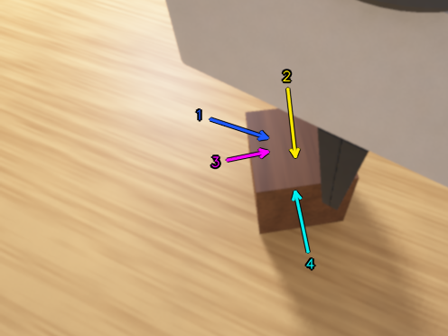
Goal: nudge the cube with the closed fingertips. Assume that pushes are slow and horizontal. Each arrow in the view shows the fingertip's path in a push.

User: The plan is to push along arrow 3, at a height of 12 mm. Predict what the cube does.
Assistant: It slides, and turns clockwise by about 25° (seen from above).
